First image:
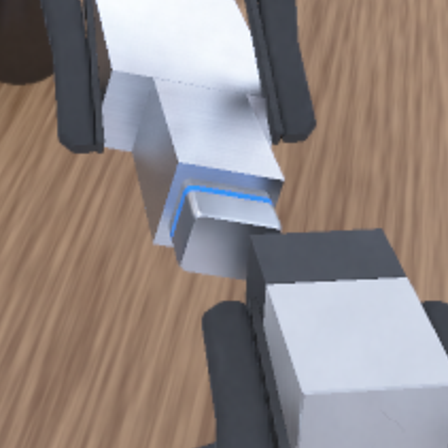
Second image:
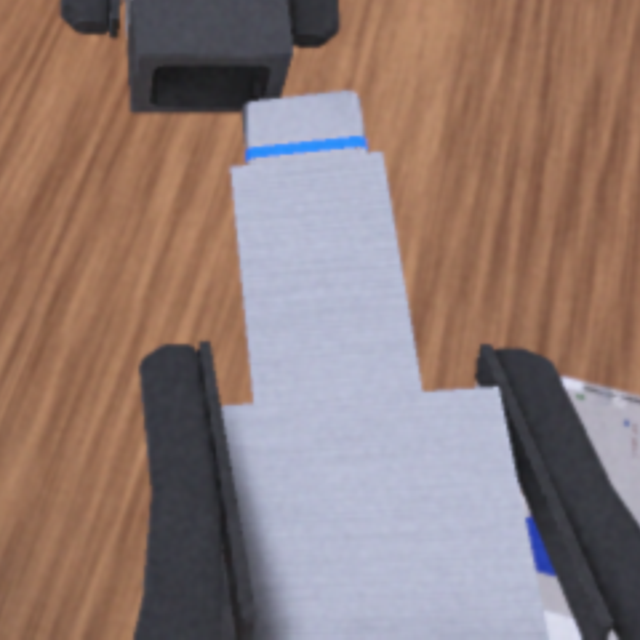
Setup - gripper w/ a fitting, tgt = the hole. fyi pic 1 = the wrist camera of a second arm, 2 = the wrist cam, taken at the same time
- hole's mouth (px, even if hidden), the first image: [311, 272]
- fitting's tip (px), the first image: [231, 249]
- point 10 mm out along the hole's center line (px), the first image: [293, 226]
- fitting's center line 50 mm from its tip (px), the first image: [174, 79]
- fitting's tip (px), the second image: [301, 112]
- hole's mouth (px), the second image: [209, 86]
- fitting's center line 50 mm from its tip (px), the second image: [364, 584]
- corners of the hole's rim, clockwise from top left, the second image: [154, 65], [272, 65], [261, 106], [148, 106]
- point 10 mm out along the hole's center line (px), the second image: [216, 162]
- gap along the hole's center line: 4 mm
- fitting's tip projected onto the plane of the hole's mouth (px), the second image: [297, 81]
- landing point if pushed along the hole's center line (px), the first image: [237, 270]

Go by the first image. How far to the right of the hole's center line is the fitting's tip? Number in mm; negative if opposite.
-10

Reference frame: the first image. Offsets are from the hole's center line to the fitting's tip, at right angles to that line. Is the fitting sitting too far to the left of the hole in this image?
Yes

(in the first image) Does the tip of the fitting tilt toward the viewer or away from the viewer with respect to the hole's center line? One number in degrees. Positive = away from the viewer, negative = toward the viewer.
-2

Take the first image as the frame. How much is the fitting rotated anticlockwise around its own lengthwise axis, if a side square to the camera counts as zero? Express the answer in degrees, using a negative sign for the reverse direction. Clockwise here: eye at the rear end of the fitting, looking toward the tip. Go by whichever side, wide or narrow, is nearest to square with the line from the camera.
32

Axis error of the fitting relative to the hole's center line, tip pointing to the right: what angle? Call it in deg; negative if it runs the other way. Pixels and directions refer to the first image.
1

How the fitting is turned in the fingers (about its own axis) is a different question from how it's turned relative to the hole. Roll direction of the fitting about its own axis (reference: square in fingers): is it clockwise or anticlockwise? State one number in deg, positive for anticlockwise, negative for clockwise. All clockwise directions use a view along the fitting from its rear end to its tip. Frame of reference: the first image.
15

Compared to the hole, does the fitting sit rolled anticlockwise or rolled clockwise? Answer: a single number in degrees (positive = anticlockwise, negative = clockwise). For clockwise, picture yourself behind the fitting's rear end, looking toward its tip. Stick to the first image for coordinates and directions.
14

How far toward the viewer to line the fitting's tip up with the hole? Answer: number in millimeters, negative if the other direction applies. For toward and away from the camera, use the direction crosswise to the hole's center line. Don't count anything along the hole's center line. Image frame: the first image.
-5

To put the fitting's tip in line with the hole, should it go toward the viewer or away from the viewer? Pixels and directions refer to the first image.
away
